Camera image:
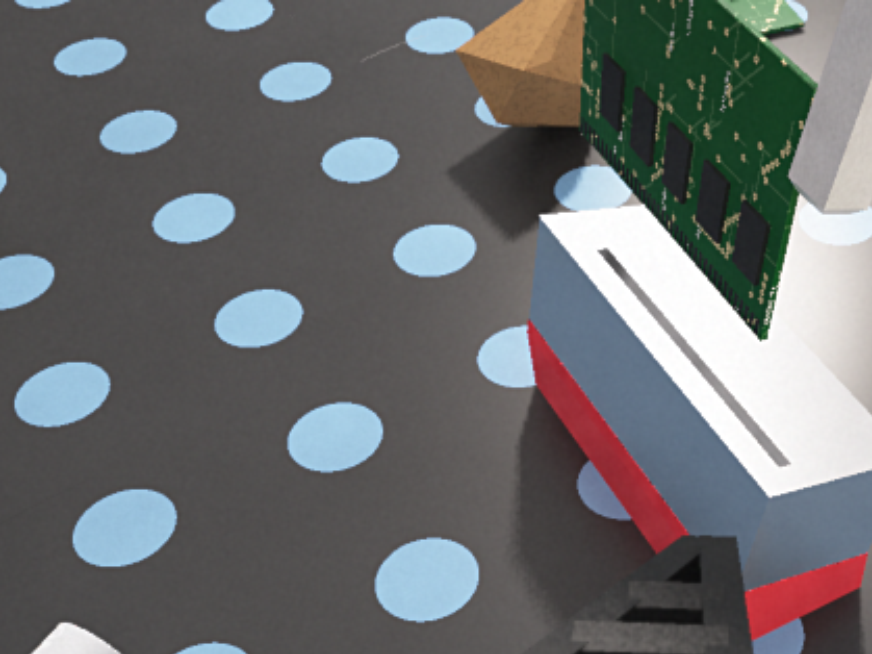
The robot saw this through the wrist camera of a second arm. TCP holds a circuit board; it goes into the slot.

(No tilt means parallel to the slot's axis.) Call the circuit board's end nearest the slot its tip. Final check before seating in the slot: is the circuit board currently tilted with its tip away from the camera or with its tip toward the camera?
It is tilted with its tip 4° away from the camera.
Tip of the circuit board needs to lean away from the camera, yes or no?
No
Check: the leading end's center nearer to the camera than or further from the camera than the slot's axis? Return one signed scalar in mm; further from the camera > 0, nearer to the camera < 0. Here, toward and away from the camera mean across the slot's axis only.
4.6
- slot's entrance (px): [686, 348]
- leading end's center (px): [665, 227]
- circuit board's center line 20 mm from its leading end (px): [676, 132]
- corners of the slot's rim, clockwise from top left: [595, 249], [607, 247], [792, 464], [778, 467]
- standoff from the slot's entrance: 24.1 mm
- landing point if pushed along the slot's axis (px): [645, 326]
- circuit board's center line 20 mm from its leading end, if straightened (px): [684, 131]
